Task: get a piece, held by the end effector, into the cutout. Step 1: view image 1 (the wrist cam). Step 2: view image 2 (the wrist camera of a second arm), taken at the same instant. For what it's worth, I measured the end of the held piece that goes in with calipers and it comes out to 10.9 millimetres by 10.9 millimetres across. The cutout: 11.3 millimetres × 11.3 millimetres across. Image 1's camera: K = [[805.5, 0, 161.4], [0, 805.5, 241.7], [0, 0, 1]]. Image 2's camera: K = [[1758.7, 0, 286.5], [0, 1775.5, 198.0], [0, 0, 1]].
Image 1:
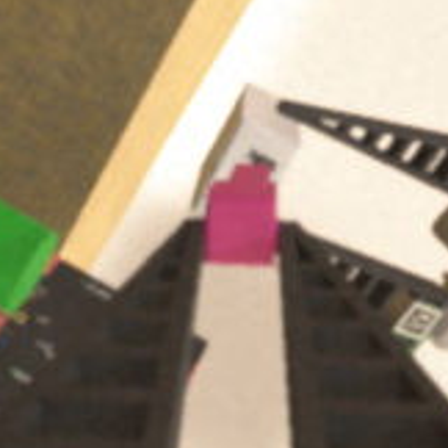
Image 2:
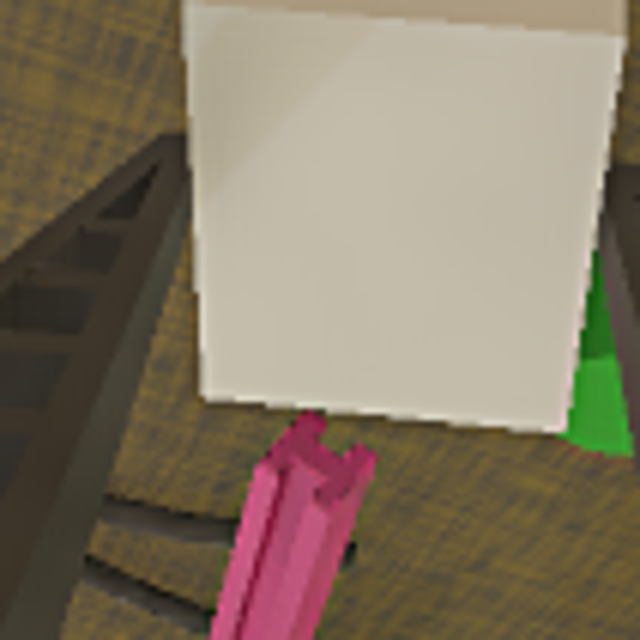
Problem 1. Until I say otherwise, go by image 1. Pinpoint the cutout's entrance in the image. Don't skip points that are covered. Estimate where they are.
(255, 170)
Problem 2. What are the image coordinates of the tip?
(252, 181)
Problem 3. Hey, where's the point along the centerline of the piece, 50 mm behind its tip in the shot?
(246, 207)
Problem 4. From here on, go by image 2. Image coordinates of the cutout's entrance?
(342, 355)
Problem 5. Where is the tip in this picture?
(318, 457)
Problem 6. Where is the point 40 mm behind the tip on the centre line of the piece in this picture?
(269, 612)
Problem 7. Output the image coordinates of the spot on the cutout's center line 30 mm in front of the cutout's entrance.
(337, 523)
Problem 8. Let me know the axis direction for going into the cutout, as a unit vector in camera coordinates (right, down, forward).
[0.00, -0.75, -0.66]
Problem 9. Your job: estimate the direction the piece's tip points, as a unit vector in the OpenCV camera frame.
[0.16, -0.64, -0.75]
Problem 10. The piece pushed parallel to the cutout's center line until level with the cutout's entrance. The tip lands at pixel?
(320, 338)
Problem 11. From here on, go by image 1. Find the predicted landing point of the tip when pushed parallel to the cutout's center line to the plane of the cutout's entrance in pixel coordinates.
(253, 160)
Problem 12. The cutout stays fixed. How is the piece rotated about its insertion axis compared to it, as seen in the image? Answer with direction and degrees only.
counterclockwise 26.6 degrees
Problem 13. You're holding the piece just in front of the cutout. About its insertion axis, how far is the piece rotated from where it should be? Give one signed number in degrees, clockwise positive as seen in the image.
-26.6°
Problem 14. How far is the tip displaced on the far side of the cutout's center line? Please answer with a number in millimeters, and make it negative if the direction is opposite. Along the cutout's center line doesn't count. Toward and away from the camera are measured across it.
-3
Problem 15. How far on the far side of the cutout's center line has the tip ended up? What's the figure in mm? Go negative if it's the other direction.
-3
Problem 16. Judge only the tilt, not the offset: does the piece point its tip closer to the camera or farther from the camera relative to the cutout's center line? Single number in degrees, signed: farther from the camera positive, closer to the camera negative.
12.1
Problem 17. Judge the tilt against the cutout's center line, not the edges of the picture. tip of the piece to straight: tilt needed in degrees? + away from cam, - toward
-12.1°
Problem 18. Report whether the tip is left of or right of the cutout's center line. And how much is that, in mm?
left, 1 mm
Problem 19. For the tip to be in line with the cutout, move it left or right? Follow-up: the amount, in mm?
right, 1 mm
